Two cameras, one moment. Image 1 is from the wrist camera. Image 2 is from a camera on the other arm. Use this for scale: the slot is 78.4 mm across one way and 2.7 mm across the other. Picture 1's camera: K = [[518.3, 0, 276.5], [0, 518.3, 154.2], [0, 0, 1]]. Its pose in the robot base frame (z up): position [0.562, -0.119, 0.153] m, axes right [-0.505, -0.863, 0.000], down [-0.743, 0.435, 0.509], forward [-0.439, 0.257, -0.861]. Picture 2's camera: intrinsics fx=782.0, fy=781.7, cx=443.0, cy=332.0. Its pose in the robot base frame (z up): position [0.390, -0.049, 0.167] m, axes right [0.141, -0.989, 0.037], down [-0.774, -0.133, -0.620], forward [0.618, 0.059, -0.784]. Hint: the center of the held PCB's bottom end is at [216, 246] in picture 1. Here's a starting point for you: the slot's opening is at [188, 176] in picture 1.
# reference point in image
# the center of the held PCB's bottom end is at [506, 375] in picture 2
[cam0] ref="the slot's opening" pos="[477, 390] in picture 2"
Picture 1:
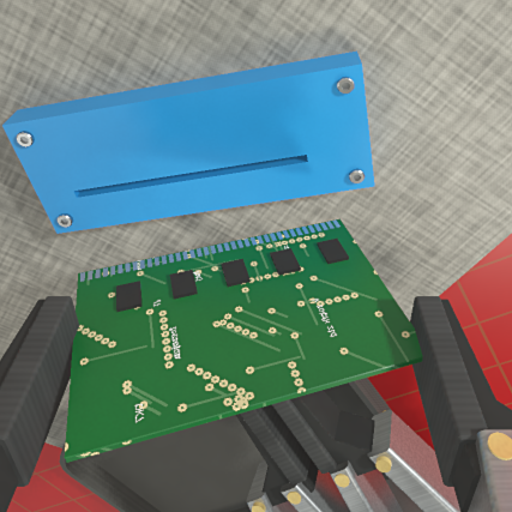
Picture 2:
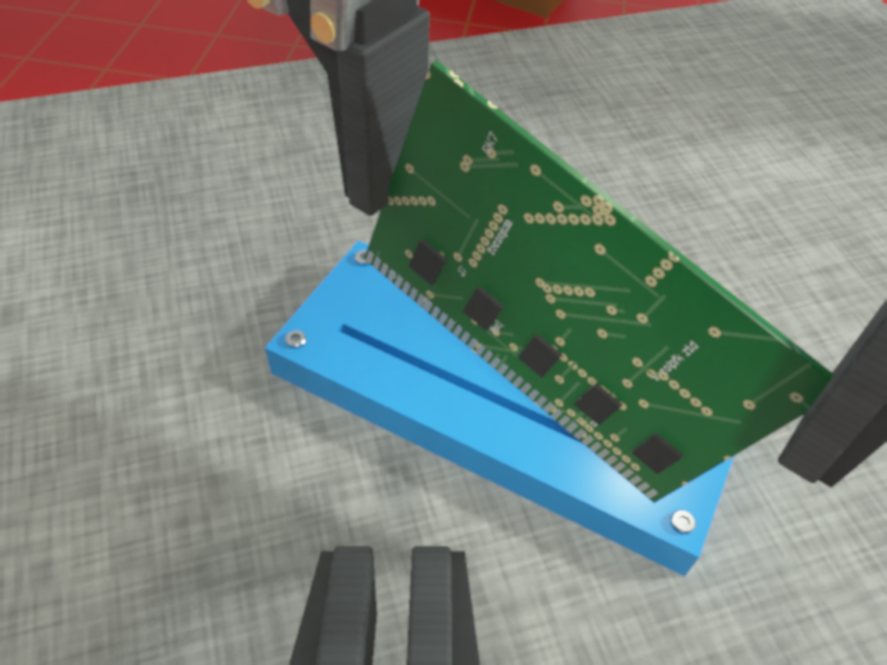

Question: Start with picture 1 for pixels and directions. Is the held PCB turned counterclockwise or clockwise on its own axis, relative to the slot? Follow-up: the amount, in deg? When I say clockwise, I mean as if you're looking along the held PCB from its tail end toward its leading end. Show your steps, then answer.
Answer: Across its leading end, its midline runs from [85, 273] to [334, 221]
Matched to the slot, that would run from [90, 287] to [333, 207]
So it's rolled about 8° clockwise
So: 8° clockwise

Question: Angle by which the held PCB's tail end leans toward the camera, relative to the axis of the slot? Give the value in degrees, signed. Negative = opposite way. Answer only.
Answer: +6

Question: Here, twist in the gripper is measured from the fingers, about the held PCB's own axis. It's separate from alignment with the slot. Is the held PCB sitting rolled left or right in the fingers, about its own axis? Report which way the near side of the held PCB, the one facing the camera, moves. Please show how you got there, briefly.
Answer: Across its leading end, its midline runs from [85, 273] to [334, 221]
Square in the fingers, that would run from [84, 269] to [334, 225]
So it's rolled about 2° left
So: left

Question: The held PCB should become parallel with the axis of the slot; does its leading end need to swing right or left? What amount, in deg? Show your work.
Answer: Leading end at [216, 246]
50 mm back along its center line: [258, 388]
If it were straight, that would be at [193, 403]
The difference has a component of 61.1 px right
At about 4.72 px/mm, that's 61.1 / 4.72 = 12.9 mm
Its tail end leans asin(12.9 / 50) = 15° that way, so its leading end points left
So: 15° right

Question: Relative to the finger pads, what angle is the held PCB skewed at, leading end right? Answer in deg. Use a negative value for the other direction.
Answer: -16

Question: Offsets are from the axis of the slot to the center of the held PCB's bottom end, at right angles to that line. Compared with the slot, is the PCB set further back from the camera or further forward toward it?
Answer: Further back
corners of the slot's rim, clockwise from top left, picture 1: [75, 190], [304, 154], [306, 162], [78, 197]
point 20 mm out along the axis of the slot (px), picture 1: [178, 213]
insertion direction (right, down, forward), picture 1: [0.00, -0.51, 0.86]
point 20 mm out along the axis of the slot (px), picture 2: [484, 339]
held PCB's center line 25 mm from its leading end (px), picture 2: [554, 315]
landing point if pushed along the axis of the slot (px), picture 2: [495, 438]
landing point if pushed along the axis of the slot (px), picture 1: [224, 196]

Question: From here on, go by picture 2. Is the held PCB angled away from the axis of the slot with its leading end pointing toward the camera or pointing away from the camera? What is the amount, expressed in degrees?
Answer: 6° away

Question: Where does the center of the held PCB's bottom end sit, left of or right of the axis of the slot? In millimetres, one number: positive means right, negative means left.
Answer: +5.8

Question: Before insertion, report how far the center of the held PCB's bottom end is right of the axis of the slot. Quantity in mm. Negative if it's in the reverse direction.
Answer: +5.8
